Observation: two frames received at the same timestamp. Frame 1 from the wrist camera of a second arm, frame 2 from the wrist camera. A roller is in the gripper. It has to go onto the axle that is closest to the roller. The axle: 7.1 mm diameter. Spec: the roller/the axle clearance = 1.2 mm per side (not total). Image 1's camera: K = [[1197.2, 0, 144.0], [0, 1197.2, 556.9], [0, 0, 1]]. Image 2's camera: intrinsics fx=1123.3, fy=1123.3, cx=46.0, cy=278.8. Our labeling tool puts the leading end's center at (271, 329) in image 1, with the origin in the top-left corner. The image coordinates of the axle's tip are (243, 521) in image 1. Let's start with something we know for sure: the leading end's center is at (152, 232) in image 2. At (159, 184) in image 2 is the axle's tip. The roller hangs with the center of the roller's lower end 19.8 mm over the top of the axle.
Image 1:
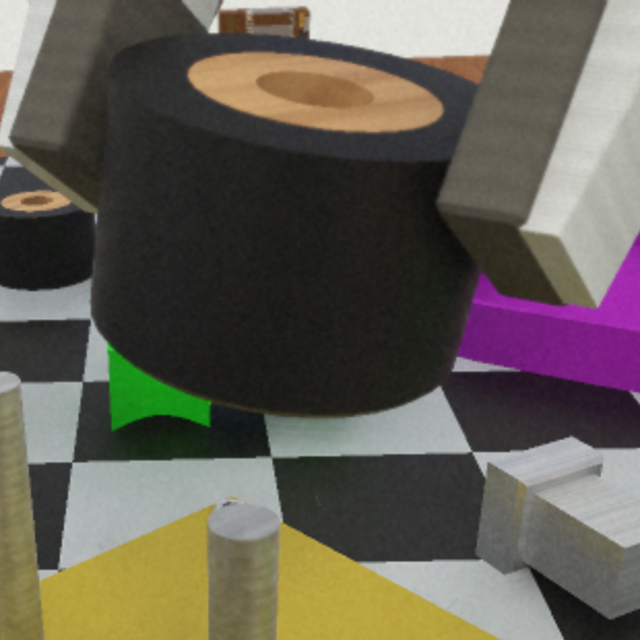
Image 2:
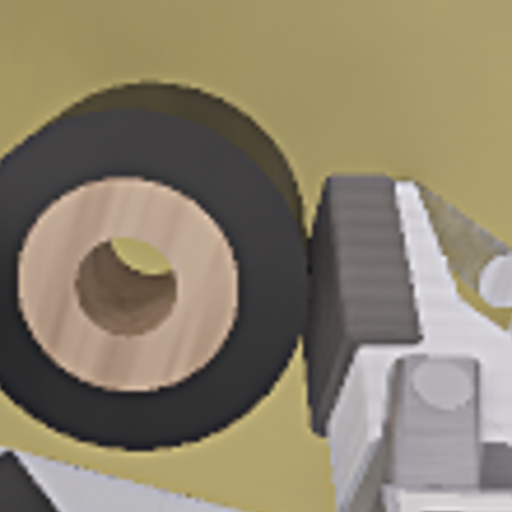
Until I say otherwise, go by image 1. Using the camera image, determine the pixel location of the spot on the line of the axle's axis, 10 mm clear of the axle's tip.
(245, 429)
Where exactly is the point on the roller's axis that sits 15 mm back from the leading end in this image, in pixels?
(301, 162)
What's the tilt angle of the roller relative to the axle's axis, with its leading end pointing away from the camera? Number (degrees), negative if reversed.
4
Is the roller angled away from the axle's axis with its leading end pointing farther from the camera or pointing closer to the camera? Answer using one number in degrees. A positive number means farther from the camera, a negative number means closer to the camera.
4
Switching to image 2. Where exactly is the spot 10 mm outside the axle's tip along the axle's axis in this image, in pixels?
(164, 201)
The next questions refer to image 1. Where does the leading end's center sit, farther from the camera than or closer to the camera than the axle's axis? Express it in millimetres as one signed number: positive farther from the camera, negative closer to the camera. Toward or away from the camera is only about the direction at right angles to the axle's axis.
0
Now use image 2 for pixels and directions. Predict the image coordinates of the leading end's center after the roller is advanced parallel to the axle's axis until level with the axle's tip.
(145, 194)
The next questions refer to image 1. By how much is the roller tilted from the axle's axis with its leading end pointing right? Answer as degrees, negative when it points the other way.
-8
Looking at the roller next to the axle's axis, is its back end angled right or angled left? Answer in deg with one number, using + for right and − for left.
8
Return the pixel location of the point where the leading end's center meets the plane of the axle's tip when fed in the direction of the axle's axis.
(266, 520)
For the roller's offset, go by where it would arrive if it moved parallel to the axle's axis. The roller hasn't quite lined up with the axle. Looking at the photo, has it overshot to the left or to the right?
It has overshot to the right.
